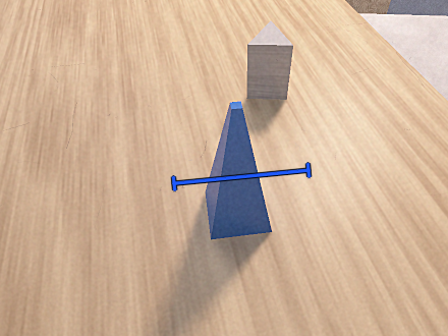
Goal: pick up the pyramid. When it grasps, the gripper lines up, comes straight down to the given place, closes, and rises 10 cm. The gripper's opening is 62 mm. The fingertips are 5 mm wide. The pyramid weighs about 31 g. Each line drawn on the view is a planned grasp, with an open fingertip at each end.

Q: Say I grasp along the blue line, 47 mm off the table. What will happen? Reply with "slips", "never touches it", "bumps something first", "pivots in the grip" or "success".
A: never touches it
